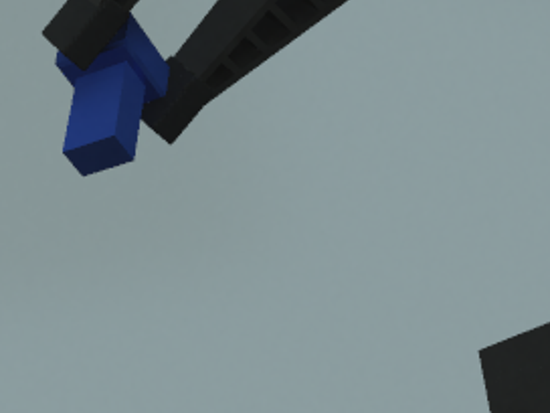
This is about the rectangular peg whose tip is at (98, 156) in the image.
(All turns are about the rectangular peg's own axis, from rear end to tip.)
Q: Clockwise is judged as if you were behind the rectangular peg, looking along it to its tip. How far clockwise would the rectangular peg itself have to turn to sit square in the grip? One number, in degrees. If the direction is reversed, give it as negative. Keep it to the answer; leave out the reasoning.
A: 13.4

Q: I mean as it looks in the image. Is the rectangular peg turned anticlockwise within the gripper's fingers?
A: No
